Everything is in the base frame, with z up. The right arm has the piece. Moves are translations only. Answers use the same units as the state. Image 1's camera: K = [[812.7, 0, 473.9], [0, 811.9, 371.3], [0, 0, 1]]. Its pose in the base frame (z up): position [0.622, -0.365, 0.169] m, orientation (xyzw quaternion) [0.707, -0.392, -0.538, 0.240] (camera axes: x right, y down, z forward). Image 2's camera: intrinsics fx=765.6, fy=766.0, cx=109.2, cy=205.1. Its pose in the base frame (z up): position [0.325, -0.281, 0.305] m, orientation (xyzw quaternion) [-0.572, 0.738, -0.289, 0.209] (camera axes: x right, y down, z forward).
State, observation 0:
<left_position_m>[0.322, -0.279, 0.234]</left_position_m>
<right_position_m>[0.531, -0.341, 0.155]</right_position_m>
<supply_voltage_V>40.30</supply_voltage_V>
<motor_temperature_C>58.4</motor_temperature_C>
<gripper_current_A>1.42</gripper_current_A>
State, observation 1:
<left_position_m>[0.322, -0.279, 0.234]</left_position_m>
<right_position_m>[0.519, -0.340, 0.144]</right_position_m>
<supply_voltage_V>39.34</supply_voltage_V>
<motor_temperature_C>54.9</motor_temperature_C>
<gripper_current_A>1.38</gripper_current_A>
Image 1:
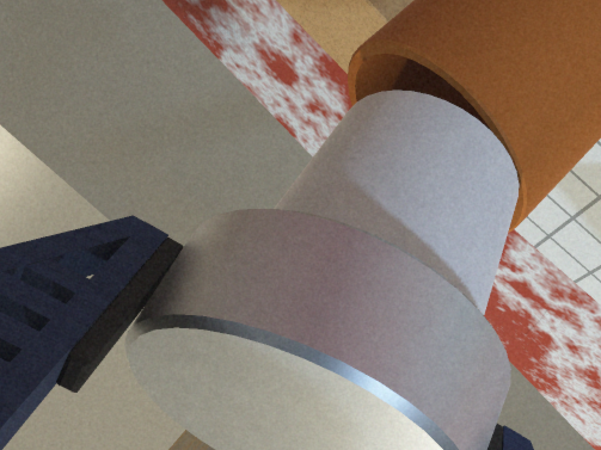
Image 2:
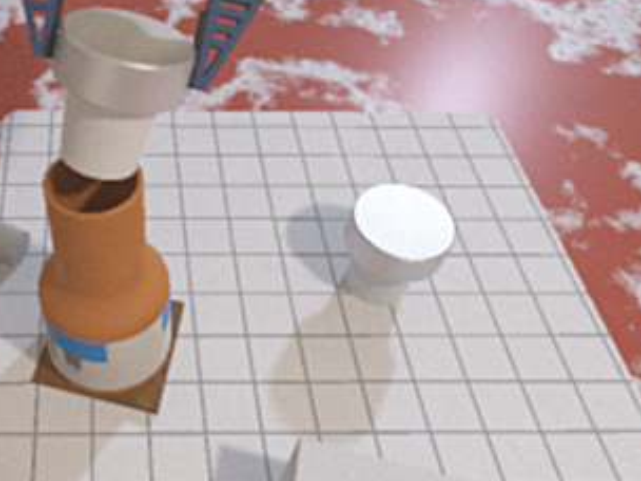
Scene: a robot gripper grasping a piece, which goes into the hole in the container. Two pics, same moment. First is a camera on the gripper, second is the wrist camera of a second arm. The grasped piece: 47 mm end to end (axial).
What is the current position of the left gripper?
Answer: [0.322, -0.279, 0.234]
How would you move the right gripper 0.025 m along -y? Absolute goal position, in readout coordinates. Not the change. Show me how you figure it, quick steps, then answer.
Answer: Now at [0.519, -0.340, 0.144]
Move by [0.000, -0.025, 0.000]
x: 0.519 + 0.000 = 0.519
y: -0.340 - 0.025 = -0.365
z: 0.144 + 0.000 = 0.144
Answer: [0.519, -0.365, 0.144]
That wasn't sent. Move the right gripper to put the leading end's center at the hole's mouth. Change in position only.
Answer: [-0.005, 0.003, -0.006]
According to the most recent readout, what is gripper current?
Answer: 1.38 A
